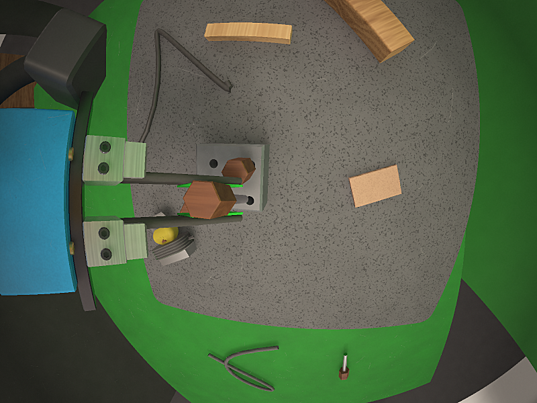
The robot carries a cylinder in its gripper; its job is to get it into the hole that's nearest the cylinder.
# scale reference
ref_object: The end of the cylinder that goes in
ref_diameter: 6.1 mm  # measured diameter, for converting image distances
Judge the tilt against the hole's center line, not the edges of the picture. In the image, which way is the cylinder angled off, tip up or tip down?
Tip down

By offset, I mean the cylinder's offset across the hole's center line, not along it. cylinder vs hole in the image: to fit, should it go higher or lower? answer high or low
low

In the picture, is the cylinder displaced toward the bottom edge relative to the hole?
No
